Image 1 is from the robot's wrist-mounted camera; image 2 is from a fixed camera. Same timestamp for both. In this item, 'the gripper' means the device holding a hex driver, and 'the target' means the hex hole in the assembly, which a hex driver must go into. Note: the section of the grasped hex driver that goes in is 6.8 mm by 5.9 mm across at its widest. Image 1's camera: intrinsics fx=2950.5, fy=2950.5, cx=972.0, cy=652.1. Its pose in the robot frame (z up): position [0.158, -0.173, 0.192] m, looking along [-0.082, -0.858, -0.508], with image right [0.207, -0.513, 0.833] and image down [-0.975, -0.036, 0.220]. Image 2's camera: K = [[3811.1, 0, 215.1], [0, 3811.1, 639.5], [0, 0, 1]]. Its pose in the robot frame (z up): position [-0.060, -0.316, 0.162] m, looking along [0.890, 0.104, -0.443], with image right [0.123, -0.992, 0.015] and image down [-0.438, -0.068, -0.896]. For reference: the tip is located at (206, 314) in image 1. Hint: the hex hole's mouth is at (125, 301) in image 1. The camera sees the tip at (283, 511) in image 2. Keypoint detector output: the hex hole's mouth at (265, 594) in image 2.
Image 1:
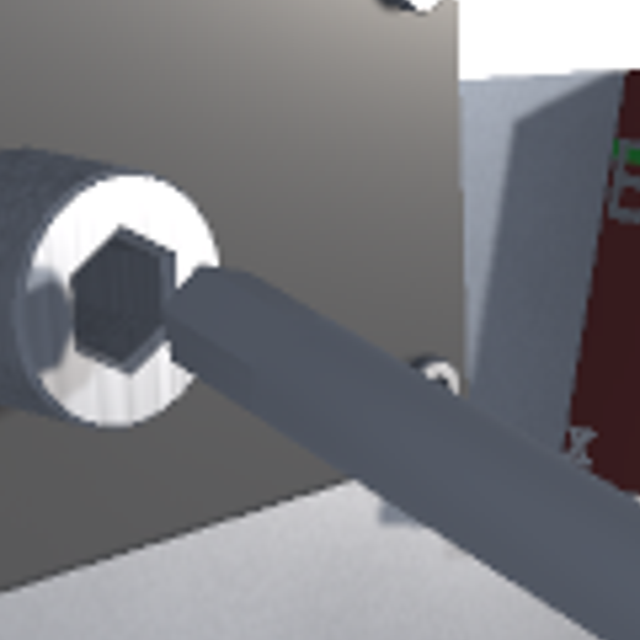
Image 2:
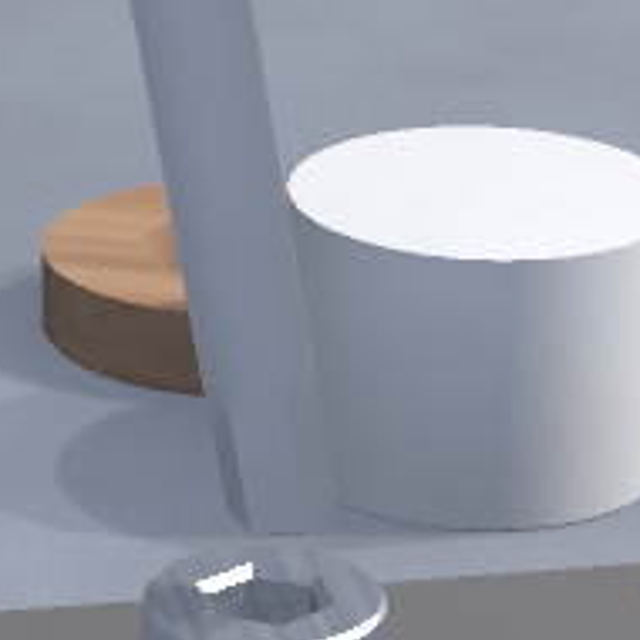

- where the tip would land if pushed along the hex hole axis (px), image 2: (280, 593)

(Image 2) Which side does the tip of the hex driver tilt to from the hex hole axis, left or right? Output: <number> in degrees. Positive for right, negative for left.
10

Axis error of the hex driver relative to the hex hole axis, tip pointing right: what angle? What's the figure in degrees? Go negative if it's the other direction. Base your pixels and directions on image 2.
10

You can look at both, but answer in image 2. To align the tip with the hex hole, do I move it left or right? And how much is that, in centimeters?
left, 0.10 cm

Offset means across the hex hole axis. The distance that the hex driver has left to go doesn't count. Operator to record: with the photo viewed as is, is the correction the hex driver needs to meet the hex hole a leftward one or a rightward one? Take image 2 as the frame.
Leftward
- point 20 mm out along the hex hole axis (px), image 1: (377, 360)
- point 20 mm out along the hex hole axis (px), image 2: (272, 294)
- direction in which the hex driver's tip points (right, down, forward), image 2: [0.16, 0.79, 0.59]
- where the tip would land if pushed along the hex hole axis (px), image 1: (139, 298)

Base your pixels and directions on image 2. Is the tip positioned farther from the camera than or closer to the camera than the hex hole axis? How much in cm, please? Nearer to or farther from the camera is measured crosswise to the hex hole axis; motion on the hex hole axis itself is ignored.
farther, 0.02 cm
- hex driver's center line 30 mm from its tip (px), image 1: (519, 508)

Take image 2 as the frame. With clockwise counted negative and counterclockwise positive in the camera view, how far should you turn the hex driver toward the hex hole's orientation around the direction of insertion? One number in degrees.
-14°

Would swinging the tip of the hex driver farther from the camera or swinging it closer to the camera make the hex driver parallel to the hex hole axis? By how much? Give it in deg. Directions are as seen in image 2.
closer, 11°

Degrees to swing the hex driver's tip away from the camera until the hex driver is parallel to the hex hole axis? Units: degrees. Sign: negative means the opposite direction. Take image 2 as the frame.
-11
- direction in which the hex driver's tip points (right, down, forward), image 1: [-0.69, -0.40, 0.60]
